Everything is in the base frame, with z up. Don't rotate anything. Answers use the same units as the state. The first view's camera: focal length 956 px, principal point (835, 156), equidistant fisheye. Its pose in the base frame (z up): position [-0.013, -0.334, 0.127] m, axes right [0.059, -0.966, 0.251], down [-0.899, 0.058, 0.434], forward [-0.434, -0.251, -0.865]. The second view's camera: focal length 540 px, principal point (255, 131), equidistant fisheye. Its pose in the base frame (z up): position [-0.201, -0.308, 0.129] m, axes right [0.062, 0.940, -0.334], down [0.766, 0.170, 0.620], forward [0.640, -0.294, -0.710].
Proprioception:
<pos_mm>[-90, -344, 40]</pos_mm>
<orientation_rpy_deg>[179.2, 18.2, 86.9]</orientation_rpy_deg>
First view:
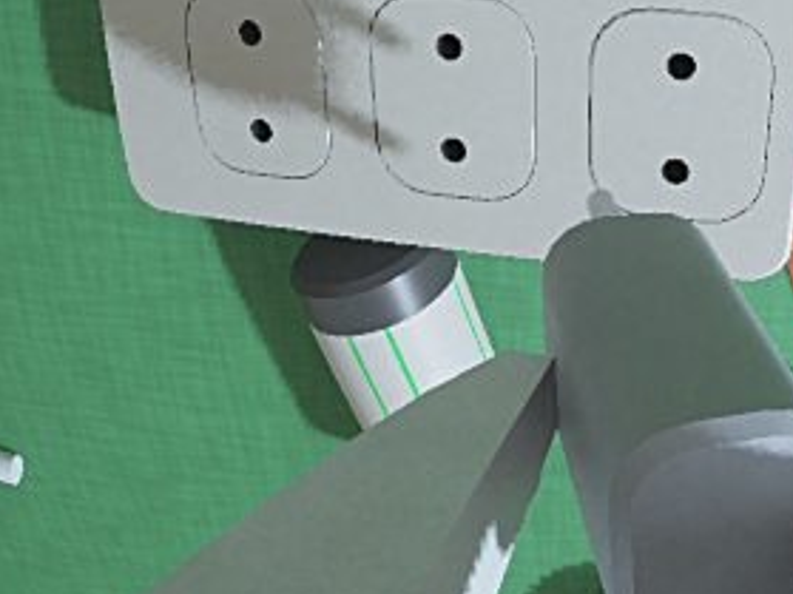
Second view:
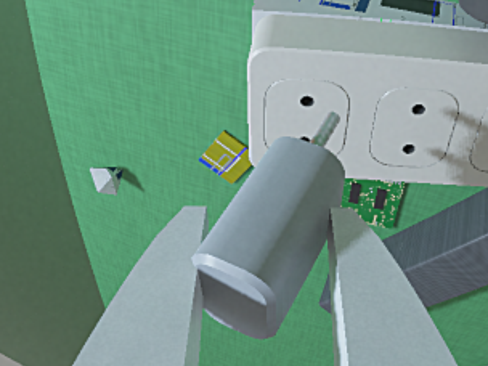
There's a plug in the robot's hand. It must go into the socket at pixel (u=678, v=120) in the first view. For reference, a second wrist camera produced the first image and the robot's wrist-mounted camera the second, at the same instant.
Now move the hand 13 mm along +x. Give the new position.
[-77, -344, 40]
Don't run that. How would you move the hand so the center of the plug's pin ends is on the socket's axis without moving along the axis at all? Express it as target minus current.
[13, -9, 2]
